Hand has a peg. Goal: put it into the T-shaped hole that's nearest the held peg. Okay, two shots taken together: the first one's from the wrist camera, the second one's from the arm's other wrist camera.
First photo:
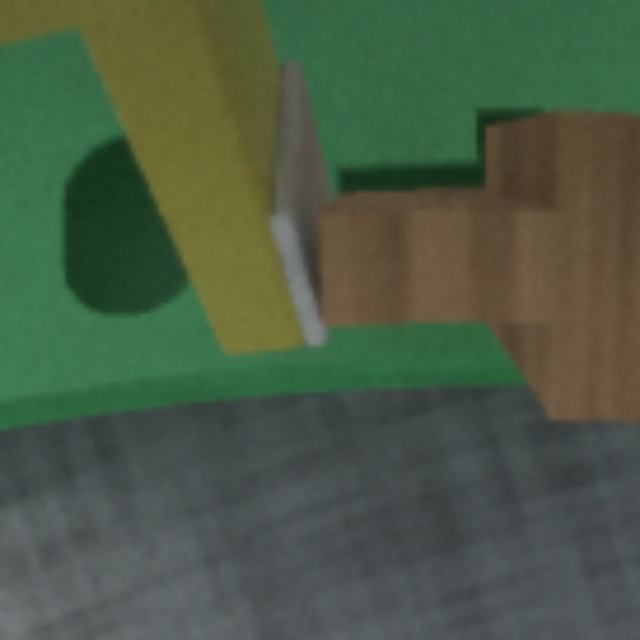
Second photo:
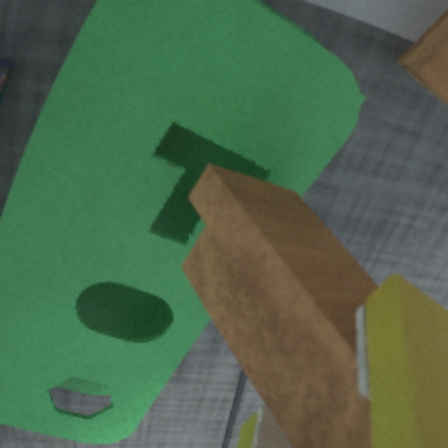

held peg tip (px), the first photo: (446, 224)
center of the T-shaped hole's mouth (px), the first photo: (444, 195)
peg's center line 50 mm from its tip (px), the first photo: (484, 257)
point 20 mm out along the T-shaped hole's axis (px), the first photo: (445, 140)
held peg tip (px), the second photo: (224, 225)
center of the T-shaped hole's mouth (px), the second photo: (194, 194)
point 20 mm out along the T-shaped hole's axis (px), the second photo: (201, 249)
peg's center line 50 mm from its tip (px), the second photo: (364, 417)
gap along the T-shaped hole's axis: 7.7 mm
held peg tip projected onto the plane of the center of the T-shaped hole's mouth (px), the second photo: (220, 206)
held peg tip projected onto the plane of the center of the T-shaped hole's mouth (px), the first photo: (446, 242)

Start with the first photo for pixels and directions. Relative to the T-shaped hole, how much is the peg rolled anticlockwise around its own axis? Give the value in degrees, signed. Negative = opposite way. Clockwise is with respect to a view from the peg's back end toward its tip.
0

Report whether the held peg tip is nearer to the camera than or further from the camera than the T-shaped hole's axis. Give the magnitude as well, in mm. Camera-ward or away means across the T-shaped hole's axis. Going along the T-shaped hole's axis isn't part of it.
nearer, 6.6 mm

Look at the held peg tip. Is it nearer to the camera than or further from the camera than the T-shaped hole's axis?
nearer

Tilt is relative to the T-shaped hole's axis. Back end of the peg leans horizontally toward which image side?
Right

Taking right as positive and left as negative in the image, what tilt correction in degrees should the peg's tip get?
3°

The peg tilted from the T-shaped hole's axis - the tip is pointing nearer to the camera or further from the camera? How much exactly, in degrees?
further, 21 deg

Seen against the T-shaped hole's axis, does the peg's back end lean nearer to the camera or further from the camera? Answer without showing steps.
nearer

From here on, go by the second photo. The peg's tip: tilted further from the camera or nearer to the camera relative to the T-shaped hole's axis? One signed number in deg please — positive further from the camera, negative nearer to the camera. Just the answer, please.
-11
